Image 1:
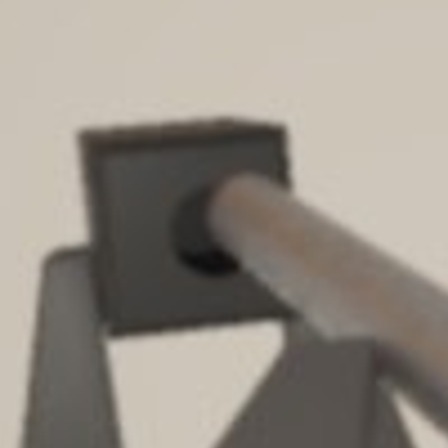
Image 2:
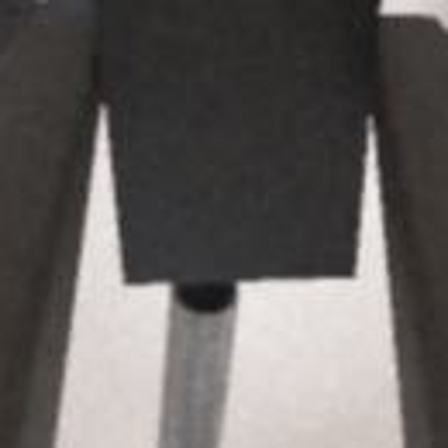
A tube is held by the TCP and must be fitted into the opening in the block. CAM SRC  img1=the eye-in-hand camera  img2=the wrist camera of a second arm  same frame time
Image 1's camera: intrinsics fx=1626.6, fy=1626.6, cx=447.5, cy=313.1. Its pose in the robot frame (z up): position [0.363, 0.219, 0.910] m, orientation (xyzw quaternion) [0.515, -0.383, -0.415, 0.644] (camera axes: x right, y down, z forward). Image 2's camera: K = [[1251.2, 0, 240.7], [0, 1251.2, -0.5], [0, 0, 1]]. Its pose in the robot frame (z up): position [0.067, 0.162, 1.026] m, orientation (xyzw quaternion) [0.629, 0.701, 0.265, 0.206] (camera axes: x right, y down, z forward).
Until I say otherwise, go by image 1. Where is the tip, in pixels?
(248, 215)
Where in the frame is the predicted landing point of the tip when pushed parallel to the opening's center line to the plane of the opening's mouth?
(228, 203)
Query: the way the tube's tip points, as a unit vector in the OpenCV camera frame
[-0.34, -0.22, 0.92]
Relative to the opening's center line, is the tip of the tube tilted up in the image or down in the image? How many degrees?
5 degrees up
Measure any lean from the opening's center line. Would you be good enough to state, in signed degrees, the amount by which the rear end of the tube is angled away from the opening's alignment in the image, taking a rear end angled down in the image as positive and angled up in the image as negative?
+5°
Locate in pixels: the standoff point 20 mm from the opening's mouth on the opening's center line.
(235, 246)
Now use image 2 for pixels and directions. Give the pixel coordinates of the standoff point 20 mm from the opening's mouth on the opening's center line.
(220, 311)
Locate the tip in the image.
(205, 289)
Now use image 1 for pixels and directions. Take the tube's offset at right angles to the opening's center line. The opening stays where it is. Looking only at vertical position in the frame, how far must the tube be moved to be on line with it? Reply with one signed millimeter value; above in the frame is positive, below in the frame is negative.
-3 mm
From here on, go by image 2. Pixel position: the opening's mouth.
(217, 204)
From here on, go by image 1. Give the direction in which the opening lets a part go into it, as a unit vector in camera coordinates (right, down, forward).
[-0.24, -0.13, 0.96]
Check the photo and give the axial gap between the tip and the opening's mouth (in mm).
20
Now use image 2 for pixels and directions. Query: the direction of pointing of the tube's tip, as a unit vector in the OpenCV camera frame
[0.09, -0.82, -0.57]
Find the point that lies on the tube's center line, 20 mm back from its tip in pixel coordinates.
(194, 393)
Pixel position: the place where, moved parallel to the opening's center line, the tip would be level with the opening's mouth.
(201, 182)
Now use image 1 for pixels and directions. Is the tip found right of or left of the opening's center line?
Right
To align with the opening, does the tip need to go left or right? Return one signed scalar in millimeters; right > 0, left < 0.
-2
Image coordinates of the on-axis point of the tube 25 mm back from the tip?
(307, 258)
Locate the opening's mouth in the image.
(216, 231)
